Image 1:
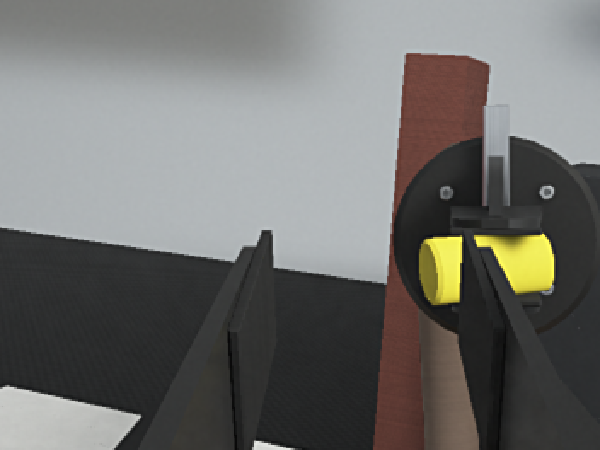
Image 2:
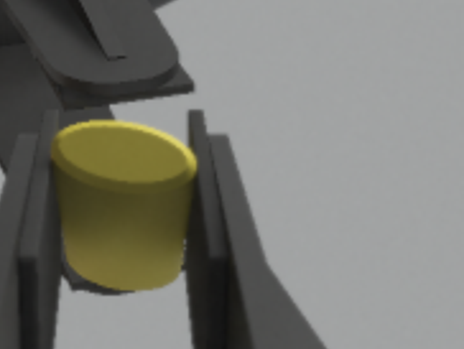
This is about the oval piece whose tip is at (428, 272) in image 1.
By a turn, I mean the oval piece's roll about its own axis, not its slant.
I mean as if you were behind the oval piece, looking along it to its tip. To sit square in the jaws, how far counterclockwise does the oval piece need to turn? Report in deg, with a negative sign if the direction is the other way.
10.0
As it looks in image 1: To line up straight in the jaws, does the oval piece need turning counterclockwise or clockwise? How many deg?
10.0 deg clockwise
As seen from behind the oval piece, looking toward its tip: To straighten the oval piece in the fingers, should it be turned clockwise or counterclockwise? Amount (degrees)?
10.0 deg counterclockwise
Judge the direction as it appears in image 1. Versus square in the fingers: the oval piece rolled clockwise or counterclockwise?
Counterclockwise
